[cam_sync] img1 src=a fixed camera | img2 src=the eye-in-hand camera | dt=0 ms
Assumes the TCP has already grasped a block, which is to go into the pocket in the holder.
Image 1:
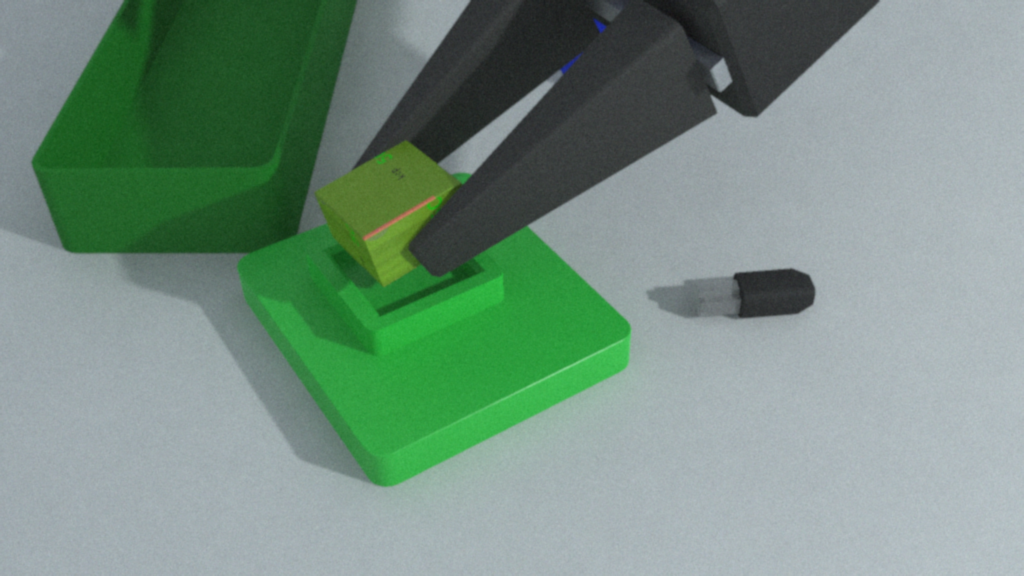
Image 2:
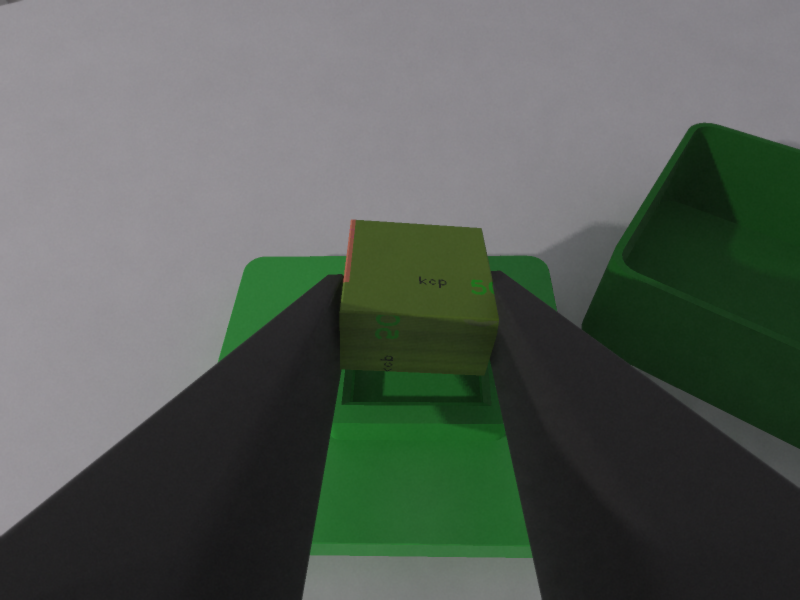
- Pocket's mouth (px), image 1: [402, 260]
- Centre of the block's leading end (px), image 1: [404, 234]
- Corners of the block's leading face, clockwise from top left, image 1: [335, 238], [421, 187], [475, 231], [384, 286]
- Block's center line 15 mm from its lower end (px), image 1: [391, 201]
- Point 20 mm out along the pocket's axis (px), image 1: [397, 215]
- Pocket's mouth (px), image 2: [416, 342]
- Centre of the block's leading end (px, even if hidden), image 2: [411, 322]
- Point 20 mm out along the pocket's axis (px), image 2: [416, 302]
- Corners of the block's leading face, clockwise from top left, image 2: [351, 276], [468, 283], [482, 375], [342, 369]
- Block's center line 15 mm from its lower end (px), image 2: [416, 282]
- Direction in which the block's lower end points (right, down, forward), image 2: [-0.09, 0.72, 0.69]
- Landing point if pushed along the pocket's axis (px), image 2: [412, 344]
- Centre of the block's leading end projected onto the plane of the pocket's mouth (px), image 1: [406, 261]
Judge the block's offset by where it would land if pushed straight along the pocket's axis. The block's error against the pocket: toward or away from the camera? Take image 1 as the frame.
Toward
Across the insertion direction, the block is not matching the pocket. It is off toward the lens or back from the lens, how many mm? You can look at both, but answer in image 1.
Toward the lens, 0.9 mm.
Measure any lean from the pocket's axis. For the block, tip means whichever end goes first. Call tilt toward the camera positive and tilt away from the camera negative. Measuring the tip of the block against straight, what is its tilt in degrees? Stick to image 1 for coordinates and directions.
+2°
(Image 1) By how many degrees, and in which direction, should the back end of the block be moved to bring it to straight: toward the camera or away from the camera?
2°, toward the camera
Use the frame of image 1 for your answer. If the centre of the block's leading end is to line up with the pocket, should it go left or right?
Left
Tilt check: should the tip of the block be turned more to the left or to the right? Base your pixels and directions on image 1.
left
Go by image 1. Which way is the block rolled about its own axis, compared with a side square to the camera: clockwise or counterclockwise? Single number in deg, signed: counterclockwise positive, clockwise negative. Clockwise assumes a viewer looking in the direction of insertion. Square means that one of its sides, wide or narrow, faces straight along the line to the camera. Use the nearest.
17
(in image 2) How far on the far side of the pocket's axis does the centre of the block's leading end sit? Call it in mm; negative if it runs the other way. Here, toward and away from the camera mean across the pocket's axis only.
-0.9
